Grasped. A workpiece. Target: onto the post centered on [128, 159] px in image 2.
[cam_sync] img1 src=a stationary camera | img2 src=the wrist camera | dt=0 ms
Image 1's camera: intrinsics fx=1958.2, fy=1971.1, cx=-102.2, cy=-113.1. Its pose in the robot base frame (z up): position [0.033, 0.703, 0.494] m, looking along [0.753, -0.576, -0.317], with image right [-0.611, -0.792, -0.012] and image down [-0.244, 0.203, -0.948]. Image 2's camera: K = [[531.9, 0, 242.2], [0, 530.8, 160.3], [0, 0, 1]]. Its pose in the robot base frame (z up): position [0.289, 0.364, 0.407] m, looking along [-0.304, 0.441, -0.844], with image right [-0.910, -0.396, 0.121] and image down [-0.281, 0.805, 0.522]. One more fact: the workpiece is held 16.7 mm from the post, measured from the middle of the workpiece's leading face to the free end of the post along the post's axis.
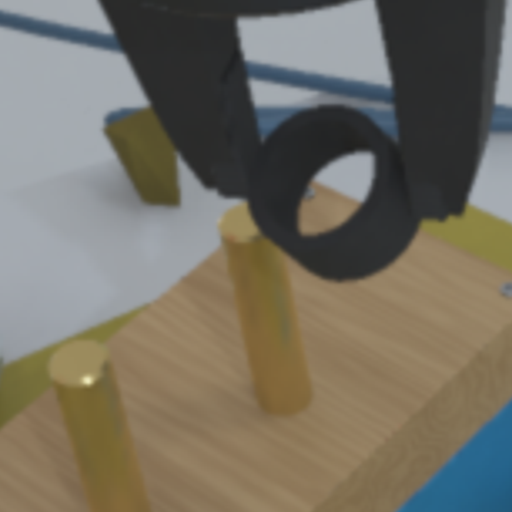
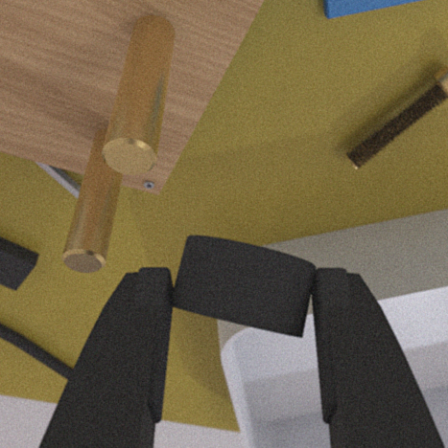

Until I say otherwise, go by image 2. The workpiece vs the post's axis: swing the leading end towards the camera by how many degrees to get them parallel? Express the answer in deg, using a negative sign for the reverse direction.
-28.3
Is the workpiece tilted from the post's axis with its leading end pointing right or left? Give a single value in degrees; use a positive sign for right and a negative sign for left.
+9.5
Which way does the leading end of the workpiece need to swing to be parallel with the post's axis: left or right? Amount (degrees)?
9.5 degrees left
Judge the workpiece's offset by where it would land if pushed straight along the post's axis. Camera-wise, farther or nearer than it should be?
Farther
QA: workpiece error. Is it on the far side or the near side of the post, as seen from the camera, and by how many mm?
Far side, 8 mm
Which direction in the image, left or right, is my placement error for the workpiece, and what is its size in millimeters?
Right, 29 mm
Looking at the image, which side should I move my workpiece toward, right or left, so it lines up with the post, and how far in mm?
Left, 29 mm
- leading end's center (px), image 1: [353, 209]
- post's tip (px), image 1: [247, 219]
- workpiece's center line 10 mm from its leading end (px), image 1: [329, 187]
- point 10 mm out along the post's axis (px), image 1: [239, 181]
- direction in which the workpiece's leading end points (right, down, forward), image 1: [0.60, 0.50, 0.62]
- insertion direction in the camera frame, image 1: [0.25, 0.84, 0.47]
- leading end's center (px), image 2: [251, 251]
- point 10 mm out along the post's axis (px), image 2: [121, 194]
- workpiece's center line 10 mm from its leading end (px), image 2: [241, 296]
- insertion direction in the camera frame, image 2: [0.00, -0.74, 0.67]
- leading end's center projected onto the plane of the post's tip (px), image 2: [250, 193]
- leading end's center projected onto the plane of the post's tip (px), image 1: [365, 275]
